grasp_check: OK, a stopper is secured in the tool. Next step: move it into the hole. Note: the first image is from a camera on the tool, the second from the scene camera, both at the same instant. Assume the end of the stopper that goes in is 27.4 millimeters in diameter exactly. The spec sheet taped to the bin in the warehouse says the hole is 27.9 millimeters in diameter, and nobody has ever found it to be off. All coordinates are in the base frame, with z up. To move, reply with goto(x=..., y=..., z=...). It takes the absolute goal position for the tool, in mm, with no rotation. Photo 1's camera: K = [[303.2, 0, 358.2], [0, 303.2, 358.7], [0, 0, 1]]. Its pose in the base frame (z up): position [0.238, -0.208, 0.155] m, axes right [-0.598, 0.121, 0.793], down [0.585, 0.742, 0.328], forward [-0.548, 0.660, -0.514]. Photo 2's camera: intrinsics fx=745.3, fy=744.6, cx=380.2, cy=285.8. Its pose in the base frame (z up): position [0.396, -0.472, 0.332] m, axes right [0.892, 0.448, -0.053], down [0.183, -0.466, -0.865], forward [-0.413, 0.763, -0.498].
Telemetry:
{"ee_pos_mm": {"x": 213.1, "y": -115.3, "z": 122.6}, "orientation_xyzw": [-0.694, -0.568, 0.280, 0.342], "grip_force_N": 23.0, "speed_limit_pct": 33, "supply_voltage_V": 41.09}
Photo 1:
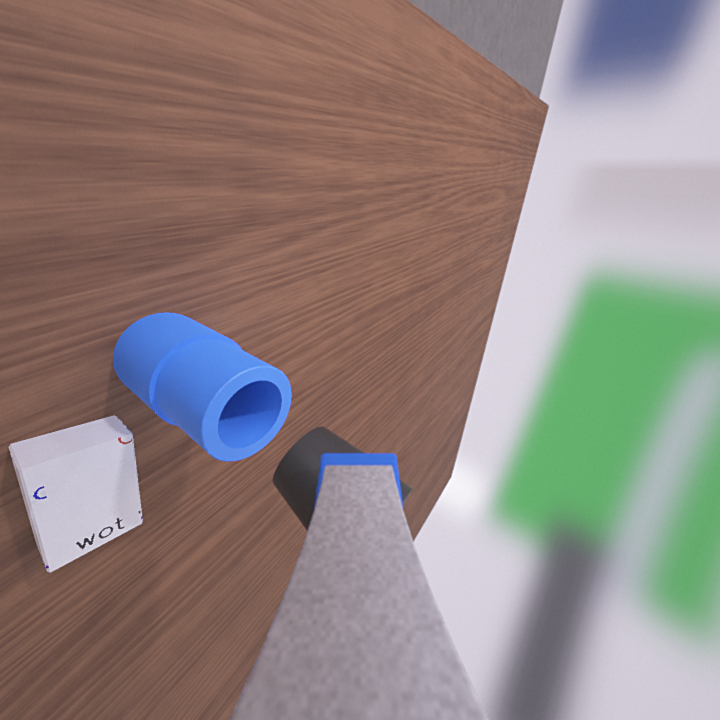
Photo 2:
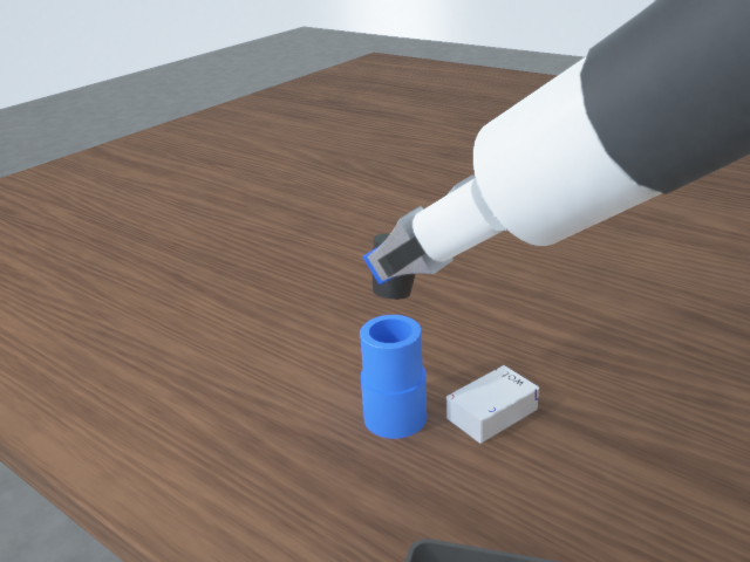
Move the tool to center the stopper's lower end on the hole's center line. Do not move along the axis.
goto(x=210.9, y=-114.8, z=122.6)

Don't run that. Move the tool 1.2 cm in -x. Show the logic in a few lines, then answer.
Now at {"x": 213.1, "y": -115.3, "z": 122.6}
Move by {"x": -12.0, "y": 0.0, "z": 0.0}
x: 213.1 - 12.0 = 201.1
y: -115.3 + 0.0 = -115.3
z: 122.6 + 0.0 = 122.6
=> goto(x=201.1, y=-115.3, z=122.6)
